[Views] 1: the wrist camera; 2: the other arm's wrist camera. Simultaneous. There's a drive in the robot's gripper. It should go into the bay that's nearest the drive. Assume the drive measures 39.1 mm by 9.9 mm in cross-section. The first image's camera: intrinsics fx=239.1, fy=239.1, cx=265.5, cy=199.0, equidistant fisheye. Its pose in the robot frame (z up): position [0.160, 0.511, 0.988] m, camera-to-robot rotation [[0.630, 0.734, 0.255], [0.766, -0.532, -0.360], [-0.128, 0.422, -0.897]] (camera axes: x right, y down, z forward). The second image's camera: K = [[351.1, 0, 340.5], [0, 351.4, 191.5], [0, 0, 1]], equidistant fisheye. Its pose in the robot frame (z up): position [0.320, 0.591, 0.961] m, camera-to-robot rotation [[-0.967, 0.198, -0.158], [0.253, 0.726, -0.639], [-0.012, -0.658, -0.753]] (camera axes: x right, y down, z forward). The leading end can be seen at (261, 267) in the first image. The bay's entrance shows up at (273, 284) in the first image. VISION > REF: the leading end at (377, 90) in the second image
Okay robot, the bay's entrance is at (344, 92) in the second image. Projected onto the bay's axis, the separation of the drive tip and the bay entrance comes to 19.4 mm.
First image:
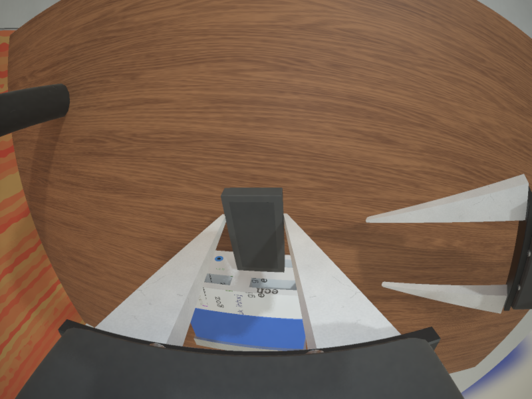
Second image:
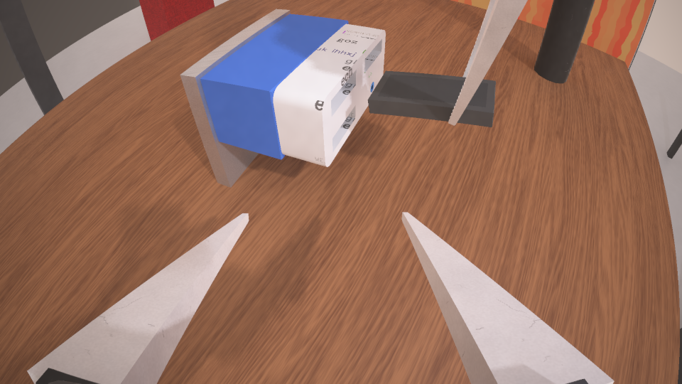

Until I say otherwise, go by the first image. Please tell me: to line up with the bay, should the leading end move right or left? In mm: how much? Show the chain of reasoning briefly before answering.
Leading end at (261, 267), bay at (273, 284)
Gap along the axis ≈ 19.4 mm
Pushed straight in, it lands at (262, 283)
Its miss has a component of 11.1 px left
Scale that way ≈ 1.13 px/mm
Offset = 11.1 / 1.13 = 9.8 mm
So: right, 9.8 mm
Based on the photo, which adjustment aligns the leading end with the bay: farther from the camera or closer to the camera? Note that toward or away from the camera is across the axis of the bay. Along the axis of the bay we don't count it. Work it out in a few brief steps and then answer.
The first image: leading end at (261, 267), bay at (273, 284)
The second image: leading end at (377, 90), bay at (344, 92)
Let g be the gap along the axis, d the offset away from the first image's camera, and s the offset to the right in the first image
s ≈ -9.8 mm
In the first image it looks 14.4 mm out along the axis: 0.7 g + 0.71 d + 0.02 s = 14.4
In the second image it looks 21.0 mm out along the axis: 0.94 g + 0.22 d - 0.24 s = 21.0
Solving: g = 19.5 mm, d = 1.3 mm
So: closer
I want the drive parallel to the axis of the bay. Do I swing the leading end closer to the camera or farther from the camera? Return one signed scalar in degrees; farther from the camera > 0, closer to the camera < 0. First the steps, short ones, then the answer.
Leading end at (261, 267)
50 mm back along its center line: (255, 221)
If it were straight, that would be at (258, 215)
The difference has a component of 5.4 px closer to the camera
At about 0.69 px/mm, that's 5.4 / 0.69 = 7.8 mm
Its back end leans asin(7.8 / 50) = 9° that way, so its leading end points farther from the camera
So: -9
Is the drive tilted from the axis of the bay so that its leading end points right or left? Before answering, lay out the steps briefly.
Leading end at (261, 267)
50 mm back along its center line: (255, 221)
If it were straight, that would be at (258, 215)
The difference has a component of 3.2 px left
At about 1.4 px/mm, that's 3.2 / 1.4 = 2.3 mm
Its back end leans asin(2.3 / 50) = 3° that way, so its leading end points right
So: right
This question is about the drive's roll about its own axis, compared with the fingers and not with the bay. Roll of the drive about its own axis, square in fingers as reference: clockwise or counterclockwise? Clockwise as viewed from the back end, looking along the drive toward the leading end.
clockwise
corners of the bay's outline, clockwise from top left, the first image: (251, 277), (297, 280), (296, 290), (249, 287)
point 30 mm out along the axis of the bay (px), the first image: (273, 258)
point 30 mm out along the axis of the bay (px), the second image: (388, 102)
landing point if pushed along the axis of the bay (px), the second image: (350, 84)
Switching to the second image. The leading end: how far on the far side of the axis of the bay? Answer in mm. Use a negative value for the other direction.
8.2
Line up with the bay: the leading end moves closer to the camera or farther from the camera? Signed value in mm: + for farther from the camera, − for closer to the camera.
-8.2
